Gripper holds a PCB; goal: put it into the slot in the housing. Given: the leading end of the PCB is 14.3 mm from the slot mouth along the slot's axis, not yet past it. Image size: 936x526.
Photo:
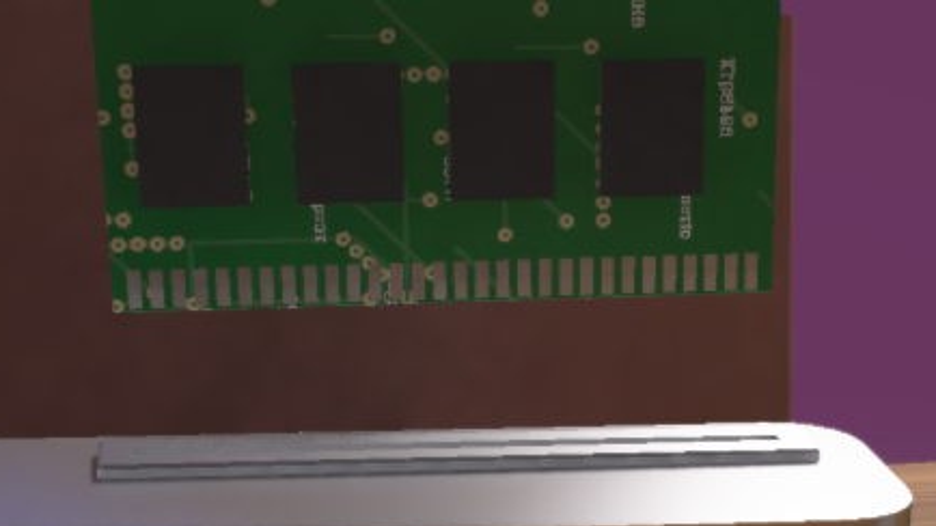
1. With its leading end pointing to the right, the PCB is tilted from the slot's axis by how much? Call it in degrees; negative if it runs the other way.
1
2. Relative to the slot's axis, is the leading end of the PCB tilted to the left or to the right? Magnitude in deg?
Right, 1 deg
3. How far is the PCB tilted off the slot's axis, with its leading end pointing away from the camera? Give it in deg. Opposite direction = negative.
3
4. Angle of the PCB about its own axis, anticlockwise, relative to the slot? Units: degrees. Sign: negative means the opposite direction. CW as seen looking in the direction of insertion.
-1
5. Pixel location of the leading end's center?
(450, 300)
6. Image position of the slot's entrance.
(465, 444)
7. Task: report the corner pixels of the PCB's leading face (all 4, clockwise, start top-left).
(125, 308), (757, 288), (760, 293), (125, 313)
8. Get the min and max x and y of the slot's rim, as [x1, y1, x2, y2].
[138, 434, 777, 455]
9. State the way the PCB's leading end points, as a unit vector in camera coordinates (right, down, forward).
[-0.02, 0.92, 0.39]
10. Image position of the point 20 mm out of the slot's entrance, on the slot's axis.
(466, 240)
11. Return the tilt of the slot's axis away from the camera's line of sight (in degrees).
74 deg
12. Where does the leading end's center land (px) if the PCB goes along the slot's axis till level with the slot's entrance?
(449, 446)
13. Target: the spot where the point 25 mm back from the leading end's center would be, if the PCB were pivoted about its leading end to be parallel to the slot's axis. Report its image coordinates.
(450, 31)
